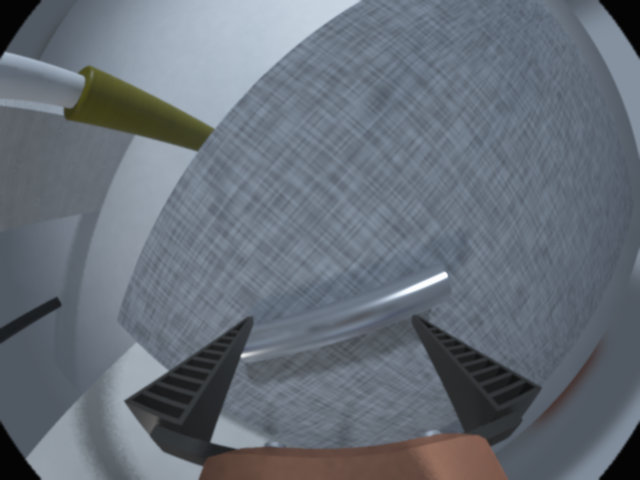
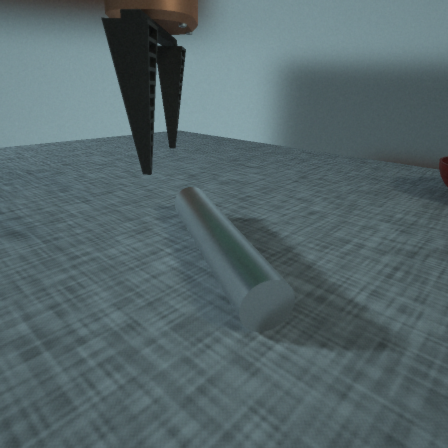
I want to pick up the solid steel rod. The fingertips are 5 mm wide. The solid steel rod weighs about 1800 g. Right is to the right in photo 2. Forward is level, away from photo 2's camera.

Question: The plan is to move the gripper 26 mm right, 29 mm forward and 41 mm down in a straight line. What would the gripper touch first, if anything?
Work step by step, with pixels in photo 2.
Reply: Path of the gripper's tip: (162, 158) to (199, 199)
Height above the table: 91 mm to 49 mm
Nothing is in the way.
Answer: Nothing
